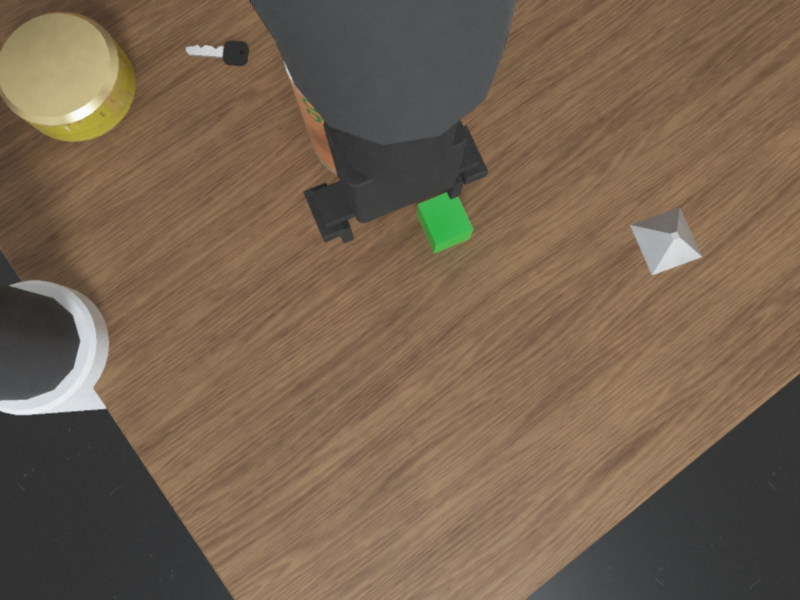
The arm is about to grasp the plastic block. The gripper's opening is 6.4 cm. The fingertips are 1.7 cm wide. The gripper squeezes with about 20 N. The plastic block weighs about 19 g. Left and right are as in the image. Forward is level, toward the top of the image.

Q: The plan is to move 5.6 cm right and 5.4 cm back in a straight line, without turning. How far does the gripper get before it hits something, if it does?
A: All the way
